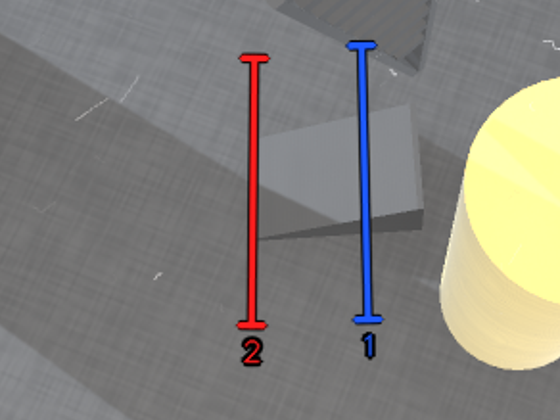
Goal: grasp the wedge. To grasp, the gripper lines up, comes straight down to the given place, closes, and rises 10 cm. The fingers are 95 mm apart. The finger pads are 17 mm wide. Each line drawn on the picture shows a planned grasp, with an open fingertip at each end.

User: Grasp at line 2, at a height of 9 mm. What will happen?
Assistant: The fingers miss it, and close on air.
